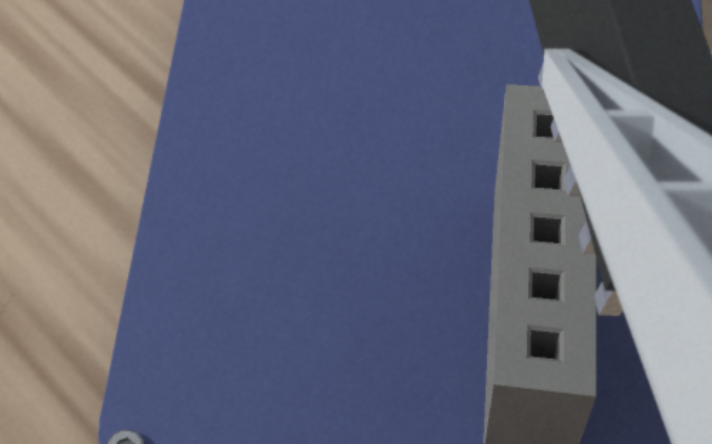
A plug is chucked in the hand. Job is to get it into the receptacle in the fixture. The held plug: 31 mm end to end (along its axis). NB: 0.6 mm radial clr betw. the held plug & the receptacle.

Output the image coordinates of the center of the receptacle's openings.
[547, 228]
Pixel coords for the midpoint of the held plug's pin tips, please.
[575, 187]
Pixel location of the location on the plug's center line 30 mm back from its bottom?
[653, 25]
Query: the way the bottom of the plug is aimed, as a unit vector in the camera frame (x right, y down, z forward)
[-0.01, 0.65, 0.76]
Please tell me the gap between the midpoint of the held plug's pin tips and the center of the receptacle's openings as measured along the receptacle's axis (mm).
17.4 mm
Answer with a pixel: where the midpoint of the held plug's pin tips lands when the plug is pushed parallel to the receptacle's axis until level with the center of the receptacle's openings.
[562, 247]
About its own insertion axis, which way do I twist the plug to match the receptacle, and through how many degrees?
Clockwise, through 11.2 degrees.
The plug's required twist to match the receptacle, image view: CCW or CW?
CW
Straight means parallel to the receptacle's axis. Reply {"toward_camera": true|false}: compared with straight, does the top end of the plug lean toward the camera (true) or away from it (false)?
{"toward_camera": false}
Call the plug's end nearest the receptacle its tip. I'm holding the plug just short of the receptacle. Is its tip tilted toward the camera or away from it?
Toward the camera.
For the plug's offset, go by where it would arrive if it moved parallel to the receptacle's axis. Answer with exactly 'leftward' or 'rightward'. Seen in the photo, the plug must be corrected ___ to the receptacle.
leftward
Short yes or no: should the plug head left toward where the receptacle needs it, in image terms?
Yes
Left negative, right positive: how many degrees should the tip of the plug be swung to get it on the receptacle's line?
7.8°
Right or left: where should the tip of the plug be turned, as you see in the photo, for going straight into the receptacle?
right
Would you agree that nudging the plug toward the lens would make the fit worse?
Yes
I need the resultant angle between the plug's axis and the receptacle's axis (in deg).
12.8°
